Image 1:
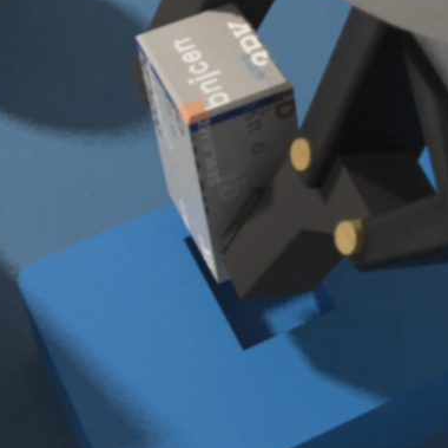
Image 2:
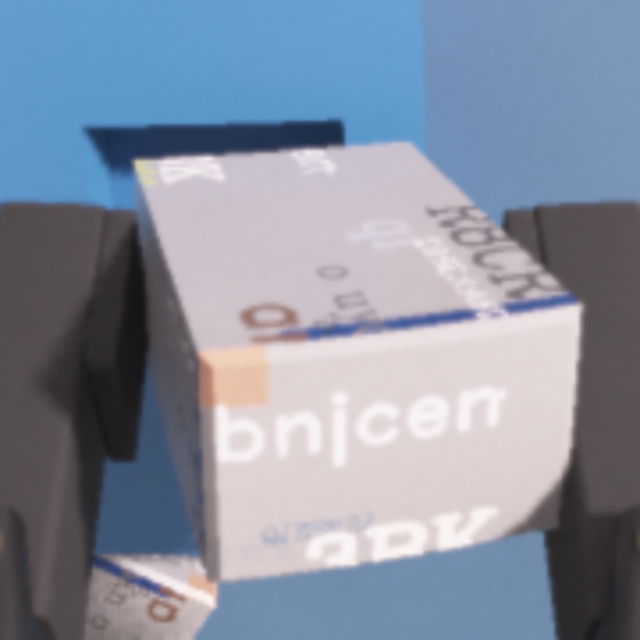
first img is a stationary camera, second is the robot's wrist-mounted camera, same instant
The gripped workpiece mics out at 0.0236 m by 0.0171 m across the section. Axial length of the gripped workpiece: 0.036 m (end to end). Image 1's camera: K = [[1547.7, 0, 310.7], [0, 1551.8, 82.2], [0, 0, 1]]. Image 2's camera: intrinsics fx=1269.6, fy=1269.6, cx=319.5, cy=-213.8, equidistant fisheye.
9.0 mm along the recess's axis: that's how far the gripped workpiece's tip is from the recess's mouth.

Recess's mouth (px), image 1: (259, 272)
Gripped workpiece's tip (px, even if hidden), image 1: (240, 221)
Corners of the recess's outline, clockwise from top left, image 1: (182, 238), (273, 199), (337, 308), (243, 351)
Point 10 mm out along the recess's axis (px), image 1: (258, 243)
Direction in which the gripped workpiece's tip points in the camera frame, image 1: [0.09, 0.75, 0.65]
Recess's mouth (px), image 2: (217, 213)
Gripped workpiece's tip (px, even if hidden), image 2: (273, 241)
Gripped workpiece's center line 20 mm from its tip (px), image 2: (331, 342)
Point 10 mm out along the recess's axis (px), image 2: (208, 254)
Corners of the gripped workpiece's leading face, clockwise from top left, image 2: (142, 165), (397, 147), (394, 308), (149, 331)
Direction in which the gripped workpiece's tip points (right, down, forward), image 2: [-0.24, -0.03, 0.97]
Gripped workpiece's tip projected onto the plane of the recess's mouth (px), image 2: (276, 205)
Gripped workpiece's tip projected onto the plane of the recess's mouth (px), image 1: (241, 249)
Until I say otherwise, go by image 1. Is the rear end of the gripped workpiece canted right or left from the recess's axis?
Left
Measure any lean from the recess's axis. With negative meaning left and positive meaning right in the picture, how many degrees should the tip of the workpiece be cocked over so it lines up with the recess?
-5°
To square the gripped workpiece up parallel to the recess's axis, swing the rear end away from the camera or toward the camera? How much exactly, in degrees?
13° toward
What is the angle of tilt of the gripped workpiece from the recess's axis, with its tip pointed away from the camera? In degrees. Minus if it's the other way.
-13
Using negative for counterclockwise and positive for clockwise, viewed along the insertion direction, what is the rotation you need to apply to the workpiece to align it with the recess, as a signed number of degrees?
-2°
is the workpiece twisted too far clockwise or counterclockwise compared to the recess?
clockwise
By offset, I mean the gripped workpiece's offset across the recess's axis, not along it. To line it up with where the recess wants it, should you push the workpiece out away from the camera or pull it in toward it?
Pull in
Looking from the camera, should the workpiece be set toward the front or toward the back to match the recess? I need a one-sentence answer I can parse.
It should be set toward the front.
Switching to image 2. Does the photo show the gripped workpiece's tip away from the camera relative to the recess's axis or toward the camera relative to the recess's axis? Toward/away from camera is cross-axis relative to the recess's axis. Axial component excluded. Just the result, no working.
Toward
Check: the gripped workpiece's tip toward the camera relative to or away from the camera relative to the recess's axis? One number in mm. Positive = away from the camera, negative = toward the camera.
-1.7
